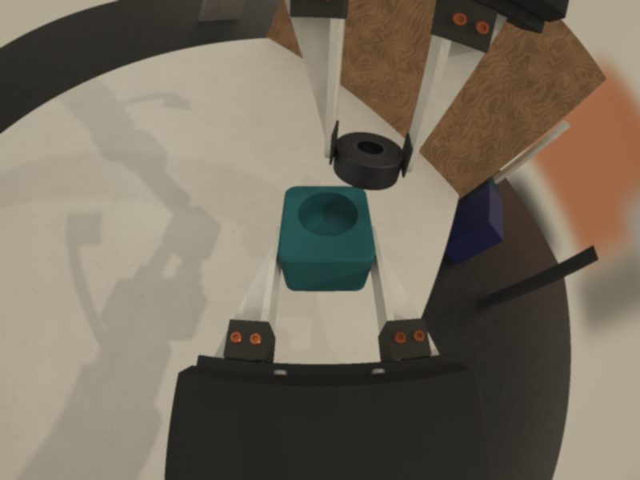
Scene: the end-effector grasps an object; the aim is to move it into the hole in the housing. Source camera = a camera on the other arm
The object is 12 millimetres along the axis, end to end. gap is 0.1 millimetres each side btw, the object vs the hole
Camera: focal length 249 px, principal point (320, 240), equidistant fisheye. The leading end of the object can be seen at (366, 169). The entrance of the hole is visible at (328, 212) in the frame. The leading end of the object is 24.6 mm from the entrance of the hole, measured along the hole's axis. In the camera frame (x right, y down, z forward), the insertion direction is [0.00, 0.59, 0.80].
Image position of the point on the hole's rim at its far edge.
(331, 192)
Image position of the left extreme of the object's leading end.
(333, 164)
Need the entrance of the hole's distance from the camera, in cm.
12.9 cm
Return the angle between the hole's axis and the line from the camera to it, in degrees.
43
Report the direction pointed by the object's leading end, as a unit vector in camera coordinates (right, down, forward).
[-0.04, 0.63, 0.78]
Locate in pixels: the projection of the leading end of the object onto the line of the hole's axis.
(329, 175)
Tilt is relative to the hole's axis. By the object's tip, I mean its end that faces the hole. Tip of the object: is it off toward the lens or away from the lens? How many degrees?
Toward the lens, 3°
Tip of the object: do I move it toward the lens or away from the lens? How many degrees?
Away from the lens, 3°
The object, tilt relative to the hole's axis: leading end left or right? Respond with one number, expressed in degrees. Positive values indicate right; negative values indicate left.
-2
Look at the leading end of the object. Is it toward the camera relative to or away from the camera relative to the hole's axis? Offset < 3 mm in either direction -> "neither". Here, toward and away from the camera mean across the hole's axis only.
Away
